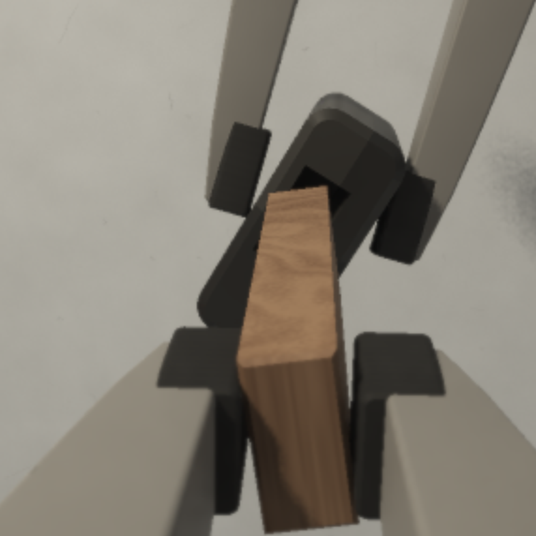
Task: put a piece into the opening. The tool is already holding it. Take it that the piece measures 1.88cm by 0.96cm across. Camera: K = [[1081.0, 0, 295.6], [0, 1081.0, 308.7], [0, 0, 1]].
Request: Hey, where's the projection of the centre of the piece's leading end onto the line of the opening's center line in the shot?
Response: [293, 248]
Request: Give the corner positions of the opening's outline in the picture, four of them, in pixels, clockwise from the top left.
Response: [305, 164], [351, 193], [297, 277], [252, 249]
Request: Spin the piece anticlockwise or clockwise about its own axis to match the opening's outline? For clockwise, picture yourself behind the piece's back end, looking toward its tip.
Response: clockwise
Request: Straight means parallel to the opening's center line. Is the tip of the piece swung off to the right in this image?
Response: No.
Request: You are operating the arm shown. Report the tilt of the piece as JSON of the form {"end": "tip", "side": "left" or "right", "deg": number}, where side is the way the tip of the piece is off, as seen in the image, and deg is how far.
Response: {"end": "tip", "side": "left", "deg": 2}
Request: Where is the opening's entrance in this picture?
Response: [301, 222]
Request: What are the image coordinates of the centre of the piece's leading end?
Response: [305, 243]
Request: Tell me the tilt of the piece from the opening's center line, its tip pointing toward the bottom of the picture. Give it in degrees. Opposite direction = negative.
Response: -3
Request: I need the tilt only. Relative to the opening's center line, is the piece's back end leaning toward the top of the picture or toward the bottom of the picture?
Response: down
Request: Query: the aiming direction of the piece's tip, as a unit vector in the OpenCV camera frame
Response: [0.02, -0.30, 0.95]
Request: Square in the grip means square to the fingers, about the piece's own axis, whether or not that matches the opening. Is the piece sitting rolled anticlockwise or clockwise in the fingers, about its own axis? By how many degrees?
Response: anticlockwise, 9°
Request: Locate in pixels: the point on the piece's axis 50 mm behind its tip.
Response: [302, 341]
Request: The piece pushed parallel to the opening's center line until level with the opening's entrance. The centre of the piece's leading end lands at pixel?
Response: [312, 217]
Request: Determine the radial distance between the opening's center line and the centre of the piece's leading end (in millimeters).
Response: 2.2 mm
